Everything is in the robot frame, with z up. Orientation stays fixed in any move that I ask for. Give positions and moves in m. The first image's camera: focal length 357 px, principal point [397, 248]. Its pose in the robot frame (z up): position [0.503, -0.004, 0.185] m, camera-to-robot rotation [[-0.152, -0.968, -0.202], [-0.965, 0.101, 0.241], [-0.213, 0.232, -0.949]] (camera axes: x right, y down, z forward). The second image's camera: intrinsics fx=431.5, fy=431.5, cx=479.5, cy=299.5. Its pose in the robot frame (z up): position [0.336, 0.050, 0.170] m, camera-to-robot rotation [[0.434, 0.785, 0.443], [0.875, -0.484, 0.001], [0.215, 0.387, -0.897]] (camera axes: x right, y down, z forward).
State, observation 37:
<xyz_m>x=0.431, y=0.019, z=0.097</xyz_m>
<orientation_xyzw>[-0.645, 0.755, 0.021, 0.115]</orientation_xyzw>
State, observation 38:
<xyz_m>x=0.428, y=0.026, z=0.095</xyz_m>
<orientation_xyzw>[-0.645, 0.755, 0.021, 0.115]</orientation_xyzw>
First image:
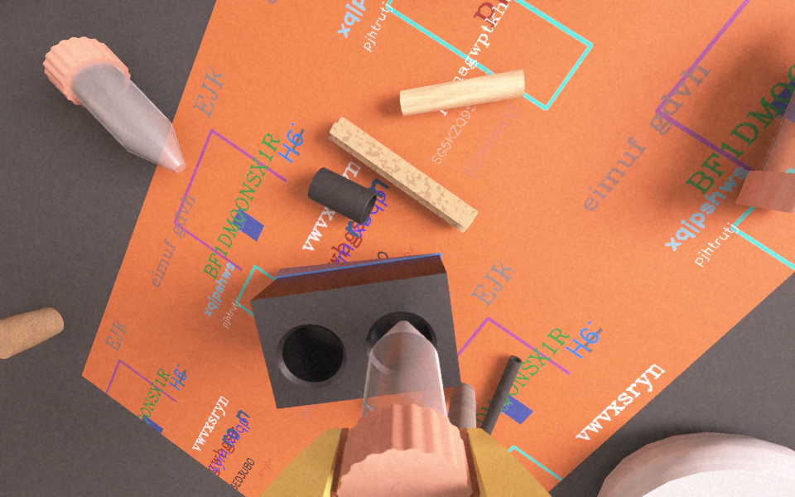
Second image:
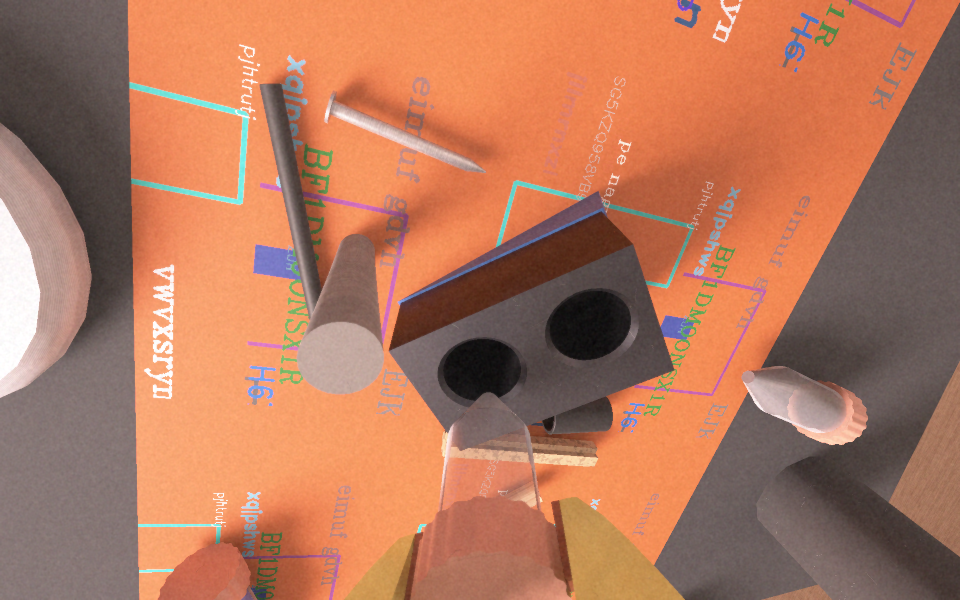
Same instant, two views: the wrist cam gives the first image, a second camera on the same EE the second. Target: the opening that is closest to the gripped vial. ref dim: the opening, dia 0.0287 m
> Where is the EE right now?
x=0.428, y=0.026, z=0.095
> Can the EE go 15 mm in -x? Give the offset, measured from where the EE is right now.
x=-0.015, y=0.000, z=0.000
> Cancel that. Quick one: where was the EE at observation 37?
x=0.431, y=0.019, z=0.097
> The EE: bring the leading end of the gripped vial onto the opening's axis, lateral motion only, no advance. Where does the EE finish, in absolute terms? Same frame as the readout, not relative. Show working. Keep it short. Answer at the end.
Now at x=0.428, y=0.026, z=0.095
Move by x=-0.010, y=0.002, z=0.000
x: 0.428 - 0.010 = 0.418
y: 0.026 + 0.002 = 0.028
z: 0.095 + 0.000 = 0.095
Answer: x=0.418, y=0.028, z=0.095
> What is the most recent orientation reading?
[-0.645, 0.755, 0.021, 0.115]
